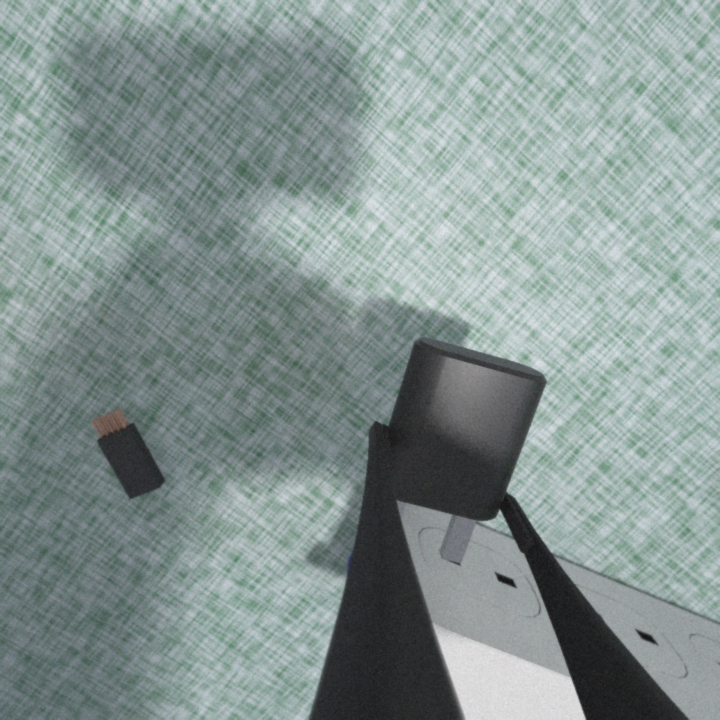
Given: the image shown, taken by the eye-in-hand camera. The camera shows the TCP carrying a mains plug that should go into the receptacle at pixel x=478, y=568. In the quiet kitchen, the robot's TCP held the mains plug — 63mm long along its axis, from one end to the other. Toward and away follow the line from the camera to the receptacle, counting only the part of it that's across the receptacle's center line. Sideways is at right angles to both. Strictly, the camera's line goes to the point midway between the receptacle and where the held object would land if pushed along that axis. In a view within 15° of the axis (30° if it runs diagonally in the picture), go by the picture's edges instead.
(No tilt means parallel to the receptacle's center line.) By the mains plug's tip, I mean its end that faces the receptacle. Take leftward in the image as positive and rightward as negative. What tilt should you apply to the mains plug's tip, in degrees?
8.5°

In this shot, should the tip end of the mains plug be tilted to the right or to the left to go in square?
It should be tilted to the left.

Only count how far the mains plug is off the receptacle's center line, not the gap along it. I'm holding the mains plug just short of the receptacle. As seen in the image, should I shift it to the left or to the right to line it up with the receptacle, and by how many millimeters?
To the right, 19.7 mm

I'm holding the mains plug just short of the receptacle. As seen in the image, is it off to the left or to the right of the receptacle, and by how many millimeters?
To the left, 19.7 mm

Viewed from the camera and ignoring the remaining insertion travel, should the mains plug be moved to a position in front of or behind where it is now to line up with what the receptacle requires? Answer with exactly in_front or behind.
behind

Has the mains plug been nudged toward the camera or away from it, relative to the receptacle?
Toward it

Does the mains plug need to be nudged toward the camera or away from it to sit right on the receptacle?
Away from it
